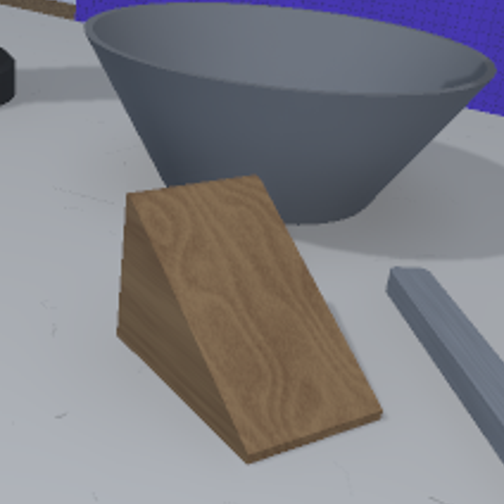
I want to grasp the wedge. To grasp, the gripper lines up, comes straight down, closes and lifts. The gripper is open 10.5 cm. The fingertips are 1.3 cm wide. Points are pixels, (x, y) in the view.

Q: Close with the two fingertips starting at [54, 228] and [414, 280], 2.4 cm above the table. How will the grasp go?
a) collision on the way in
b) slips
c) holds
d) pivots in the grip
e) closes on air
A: b
